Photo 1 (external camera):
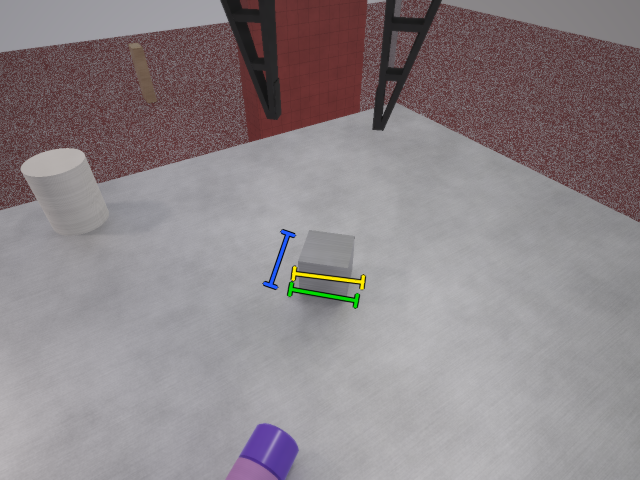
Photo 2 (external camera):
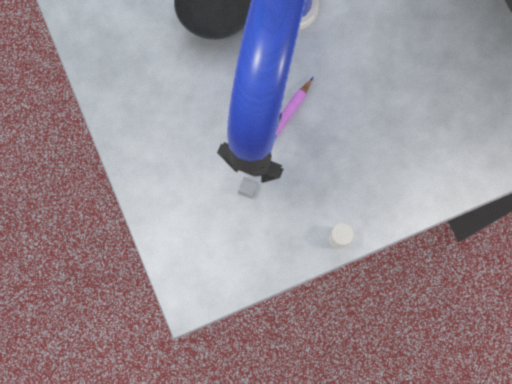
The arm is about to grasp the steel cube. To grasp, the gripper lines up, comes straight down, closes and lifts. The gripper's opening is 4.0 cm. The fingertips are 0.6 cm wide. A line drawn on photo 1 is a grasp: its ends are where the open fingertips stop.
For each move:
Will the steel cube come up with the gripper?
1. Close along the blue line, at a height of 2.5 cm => No
